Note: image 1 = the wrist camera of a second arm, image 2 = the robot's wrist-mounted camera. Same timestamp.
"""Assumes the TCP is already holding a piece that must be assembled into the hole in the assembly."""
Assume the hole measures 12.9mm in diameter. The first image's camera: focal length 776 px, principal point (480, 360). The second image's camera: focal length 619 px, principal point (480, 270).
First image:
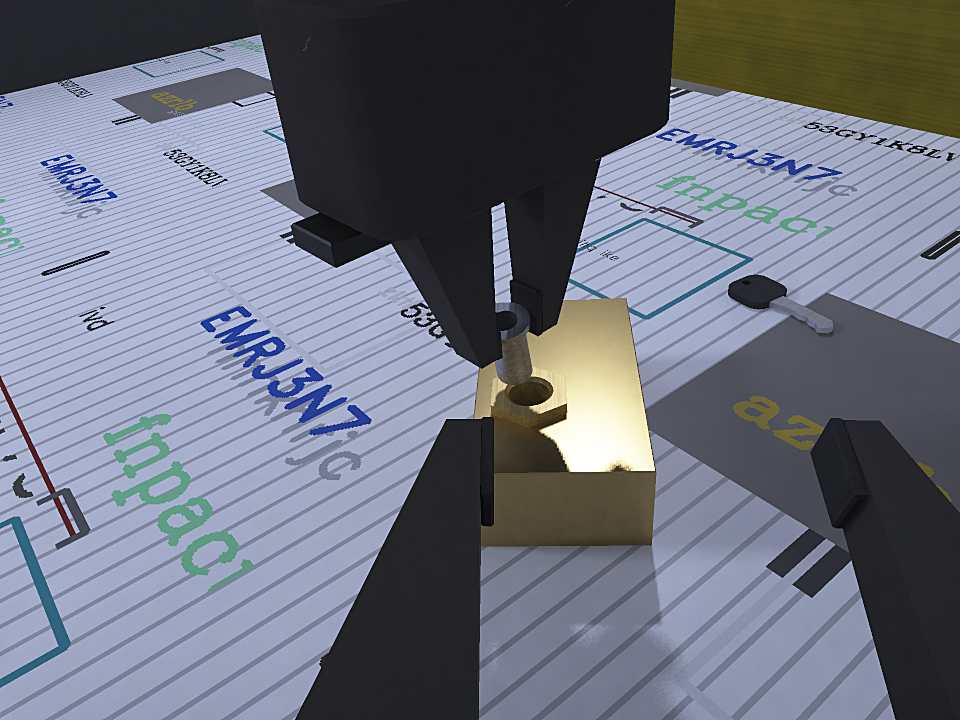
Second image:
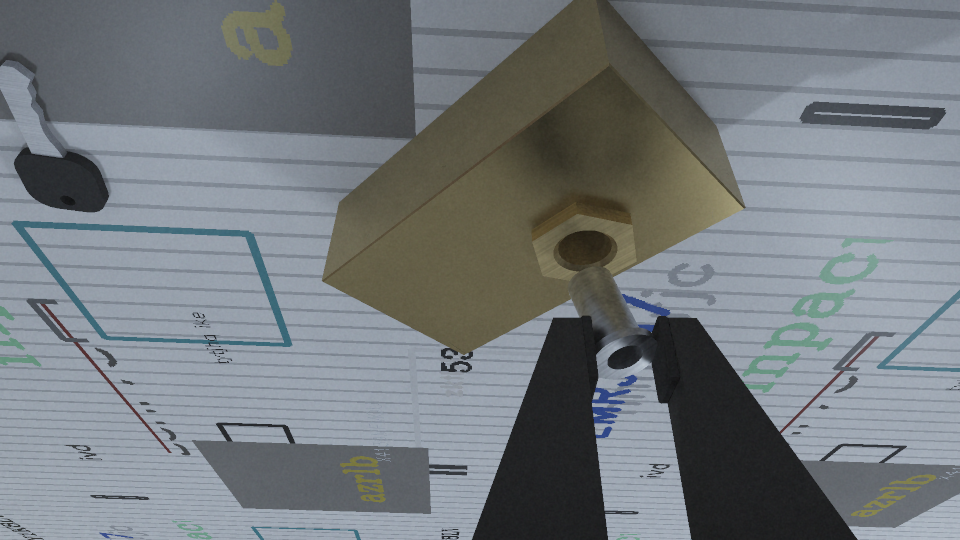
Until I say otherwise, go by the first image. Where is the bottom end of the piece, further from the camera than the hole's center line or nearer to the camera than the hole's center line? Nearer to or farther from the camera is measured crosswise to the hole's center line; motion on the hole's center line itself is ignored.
further
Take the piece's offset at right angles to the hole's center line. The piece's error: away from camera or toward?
Away from the camera.
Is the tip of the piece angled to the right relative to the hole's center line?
yes
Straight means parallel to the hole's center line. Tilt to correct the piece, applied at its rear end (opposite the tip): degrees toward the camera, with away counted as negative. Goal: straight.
-13.6°
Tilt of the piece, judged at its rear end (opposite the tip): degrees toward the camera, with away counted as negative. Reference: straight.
13.6°
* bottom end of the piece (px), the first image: (514, 371)
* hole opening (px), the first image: (528, 390)
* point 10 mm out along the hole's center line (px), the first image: (527, 364)
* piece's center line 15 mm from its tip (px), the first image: (508, 339)
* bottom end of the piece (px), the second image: (589, 283)
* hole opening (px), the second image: (585, 251)
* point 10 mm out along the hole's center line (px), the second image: (589, 284)
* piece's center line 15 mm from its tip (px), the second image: (611, 329)
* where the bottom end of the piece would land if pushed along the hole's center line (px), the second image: (587, 264)
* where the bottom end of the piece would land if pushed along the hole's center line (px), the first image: (515, 386)
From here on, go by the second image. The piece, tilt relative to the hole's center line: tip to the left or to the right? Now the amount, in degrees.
13.8 degrees left
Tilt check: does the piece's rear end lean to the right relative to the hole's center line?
yes
